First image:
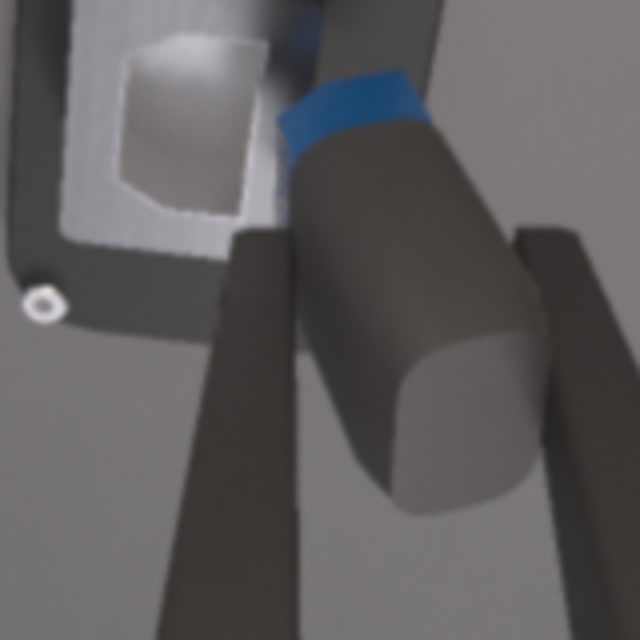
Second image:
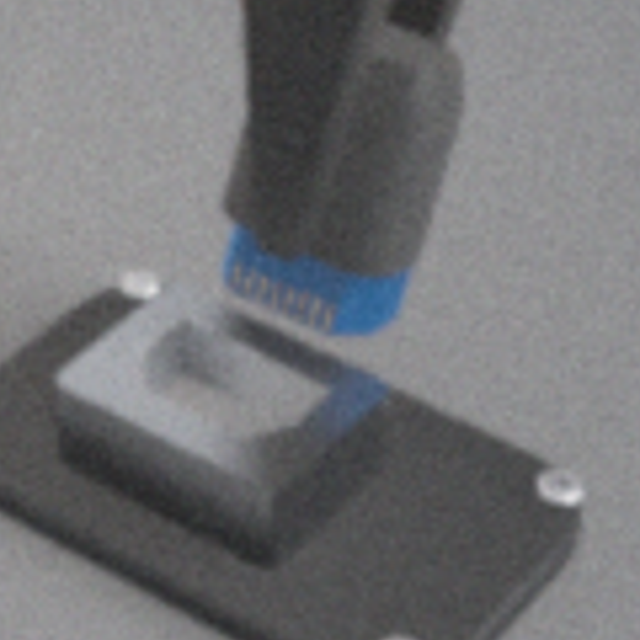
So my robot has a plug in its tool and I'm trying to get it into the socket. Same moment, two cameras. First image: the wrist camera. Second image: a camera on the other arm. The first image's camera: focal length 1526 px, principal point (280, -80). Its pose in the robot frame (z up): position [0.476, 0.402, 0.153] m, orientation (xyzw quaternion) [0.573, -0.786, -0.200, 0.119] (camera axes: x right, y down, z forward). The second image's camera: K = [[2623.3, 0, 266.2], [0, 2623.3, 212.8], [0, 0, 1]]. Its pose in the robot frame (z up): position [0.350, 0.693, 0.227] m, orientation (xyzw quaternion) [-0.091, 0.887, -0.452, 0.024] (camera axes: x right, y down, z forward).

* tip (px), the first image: (335, 162)
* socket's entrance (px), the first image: (186, 126)
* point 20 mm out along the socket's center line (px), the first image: (166, 247)
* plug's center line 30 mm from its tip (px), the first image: (442, 371)
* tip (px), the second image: (300, 301)
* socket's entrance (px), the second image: (223, 382)
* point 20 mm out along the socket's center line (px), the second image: (228, 253)
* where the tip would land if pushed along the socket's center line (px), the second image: (298, 319)
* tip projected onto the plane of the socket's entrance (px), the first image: (335, 146)
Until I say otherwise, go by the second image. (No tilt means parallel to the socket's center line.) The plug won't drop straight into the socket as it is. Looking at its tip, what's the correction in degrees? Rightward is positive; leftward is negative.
+12°
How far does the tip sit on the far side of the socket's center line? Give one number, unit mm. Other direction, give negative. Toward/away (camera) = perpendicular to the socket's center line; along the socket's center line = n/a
13.3
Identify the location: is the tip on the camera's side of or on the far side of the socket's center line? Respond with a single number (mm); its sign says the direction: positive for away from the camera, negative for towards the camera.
13.3
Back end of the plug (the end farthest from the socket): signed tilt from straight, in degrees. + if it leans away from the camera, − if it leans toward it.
16°
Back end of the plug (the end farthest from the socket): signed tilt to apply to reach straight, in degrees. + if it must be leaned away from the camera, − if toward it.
-16°
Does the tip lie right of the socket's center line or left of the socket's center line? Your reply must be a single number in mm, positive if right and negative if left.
9.1
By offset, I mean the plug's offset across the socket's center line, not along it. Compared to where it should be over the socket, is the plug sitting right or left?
right
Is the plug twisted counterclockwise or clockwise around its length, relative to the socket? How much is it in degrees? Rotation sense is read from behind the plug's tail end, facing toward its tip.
counterclockwise, 7°
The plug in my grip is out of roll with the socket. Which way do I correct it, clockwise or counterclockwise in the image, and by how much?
Clockwise, by 7°.
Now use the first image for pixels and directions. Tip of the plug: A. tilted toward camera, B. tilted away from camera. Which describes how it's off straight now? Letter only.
A
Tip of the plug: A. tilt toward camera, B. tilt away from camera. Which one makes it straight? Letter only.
B
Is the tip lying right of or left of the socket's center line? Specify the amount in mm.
right, 16.1 mm
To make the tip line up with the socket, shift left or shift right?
left
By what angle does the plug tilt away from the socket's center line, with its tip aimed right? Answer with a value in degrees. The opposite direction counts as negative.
-19
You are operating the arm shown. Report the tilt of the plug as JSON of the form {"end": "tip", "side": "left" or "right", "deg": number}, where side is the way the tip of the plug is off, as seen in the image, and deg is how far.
{"end": "tip", "side": "left", "deg": 19}
